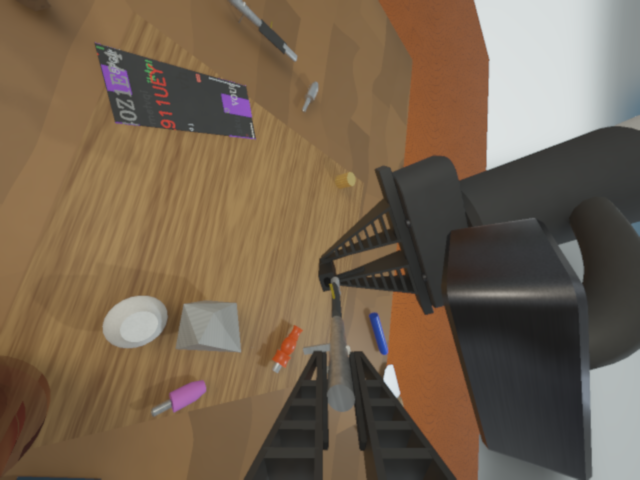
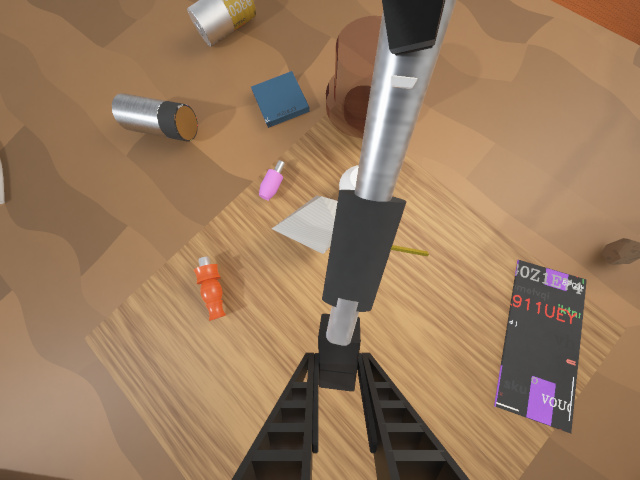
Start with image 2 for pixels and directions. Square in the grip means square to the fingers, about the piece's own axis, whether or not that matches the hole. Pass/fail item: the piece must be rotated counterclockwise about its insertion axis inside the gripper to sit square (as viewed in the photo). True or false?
False

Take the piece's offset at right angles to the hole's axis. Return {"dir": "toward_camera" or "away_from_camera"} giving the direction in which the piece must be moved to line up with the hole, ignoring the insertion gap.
{"dir": "away_from_camera"}

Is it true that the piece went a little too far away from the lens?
No

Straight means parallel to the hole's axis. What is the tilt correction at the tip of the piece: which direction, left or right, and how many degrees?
Right, 7°

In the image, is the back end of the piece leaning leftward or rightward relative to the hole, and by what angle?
Rightward, 7°

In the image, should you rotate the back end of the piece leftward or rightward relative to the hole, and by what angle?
Leftward, 7°
